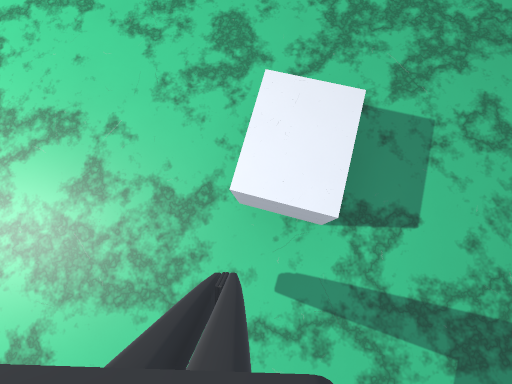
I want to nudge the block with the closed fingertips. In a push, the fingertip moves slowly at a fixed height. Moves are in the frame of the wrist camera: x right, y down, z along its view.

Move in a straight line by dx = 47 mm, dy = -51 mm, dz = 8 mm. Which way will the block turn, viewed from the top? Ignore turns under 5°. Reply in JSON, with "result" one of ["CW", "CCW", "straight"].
{"result": "CCW"}
